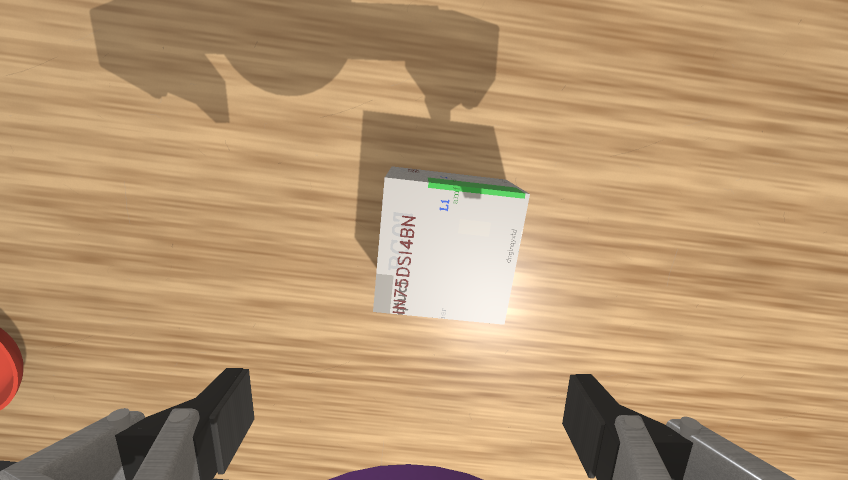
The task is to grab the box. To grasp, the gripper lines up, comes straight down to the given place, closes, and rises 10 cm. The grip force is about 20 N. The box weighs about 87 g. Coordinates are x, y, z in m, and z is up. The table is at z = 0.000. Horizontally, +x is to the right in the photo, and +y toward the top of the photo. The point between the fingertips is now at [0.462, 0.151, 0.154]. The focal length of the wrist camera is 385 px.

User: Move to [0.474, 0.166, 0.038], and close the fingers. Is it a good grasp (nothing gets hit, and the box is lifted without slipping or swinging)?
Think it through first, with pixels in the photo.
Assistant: Open fingertips: [348, 244] and [516, 248]
Their height above the table: 0.038 m
Way in: clear.
The fingers overlap it by 0.019 m from their tips.
Width at the pads: 0.078 m
Once gripped, the pads press on it head-on.
Weight: about 87 g
Center of mass: [444, 240], 0.001 m horizontally from the middle of where it's gripped
The pads can hold that.
Answer: Yes.
